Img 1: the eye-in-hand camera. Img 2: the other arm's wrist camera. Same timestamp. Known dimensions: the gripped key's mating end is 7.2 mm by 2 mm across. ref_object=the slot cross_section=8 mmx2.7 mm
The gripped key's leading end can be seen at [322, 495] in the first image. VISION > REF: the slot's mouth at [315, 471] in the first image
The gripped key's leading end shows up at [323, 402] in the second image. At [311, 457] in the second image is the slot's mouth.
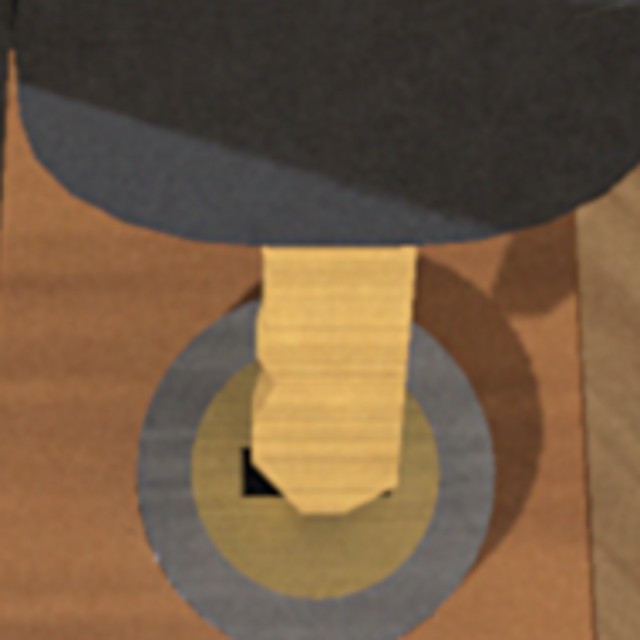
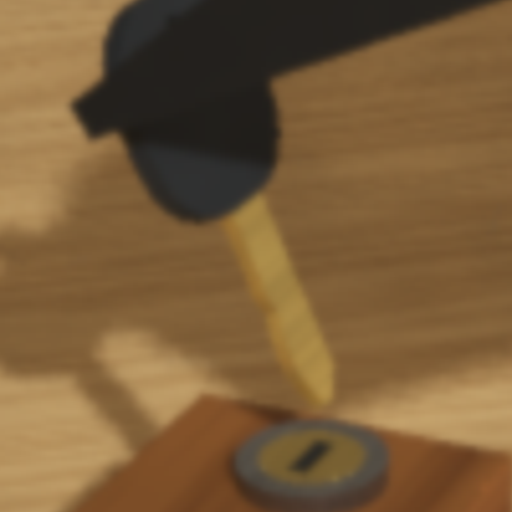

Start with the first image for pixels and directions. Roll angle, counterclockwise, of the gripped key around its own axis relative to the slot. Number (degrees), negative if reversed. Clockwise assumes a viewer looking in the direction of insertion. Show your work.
Across its leading end, its midline runs from [301, 495] to [343, 495]
Matched to the slot, that would run from [301, 495] to [343, 494]
So it's rolled about 1° clockwise
=> -1
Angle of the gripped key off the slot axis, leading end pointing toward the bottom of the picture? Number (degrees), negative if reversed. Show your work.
Leading end at [322, 495]
30 mm back along its center line: [336, 180]
If it were straight, that would be at [350, 430]
The difference has a component of 257.7 px toward the top of the picture
At about 23.29 px/mm, that's 257.7 / 23.29 = 11.1 mm
Its rear end leans asin(11.1 / 30) = 22° that way, so its leading end points toward the bottom of the picture
=> +22
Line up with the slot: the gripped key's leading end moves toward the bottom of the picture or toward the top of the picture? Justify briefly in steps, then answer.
Leading end at [322, 495], slot at [315, 471]
Gap along the axis ≈ 8.1 mm
Pushed straight in, it lands at [316, 509]
Its miss has a component of 37.8 px toward the bottom of the picture
Scale that way ≈ 19.16 px/mm
Offset = 37.8 / 19.16 = 2.0 mm
=> up
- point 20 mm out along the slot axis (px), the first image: [331, 430]
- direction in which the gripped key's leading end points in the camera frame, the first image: [0.02, 0.62, 0.78]
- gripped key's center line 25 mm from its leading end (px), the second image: [244, 217]
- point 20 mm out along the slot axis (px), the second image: [304, 312]
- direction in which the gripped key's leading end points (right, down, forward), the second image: [0.41, 0.87, 0.29]
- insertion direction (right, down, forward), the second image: [0.10, 0.86, 0.50]
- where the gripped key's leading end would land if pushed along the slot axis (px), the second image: [326, 460]
